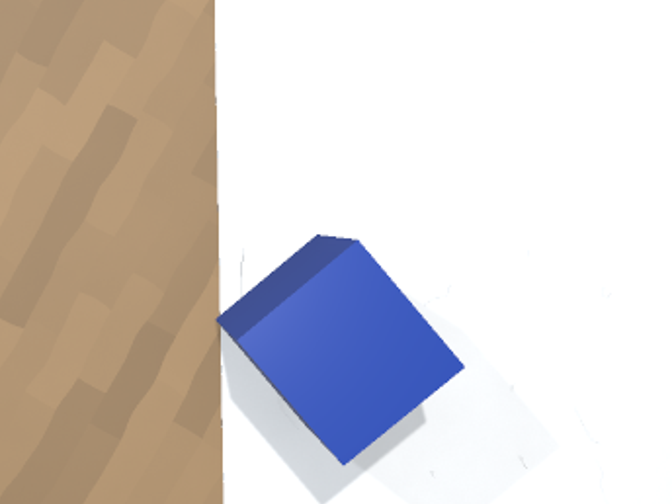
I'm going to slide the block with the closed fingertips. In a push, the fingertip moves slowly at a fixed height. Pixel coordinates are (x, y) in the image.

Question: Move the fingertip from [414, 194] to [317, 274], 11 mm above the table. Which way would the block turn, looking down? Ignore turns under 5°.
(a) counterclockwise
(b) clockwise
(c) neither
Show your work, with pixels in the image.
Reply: In the image, it goes mostly left.
The center of mass is at [329, 341]. Projected to the push's height, it's at [318, 335].
The push's line passes above the center of mass.
Pushing left, above the center of mass, turns it counterclockwise.
Answer: a
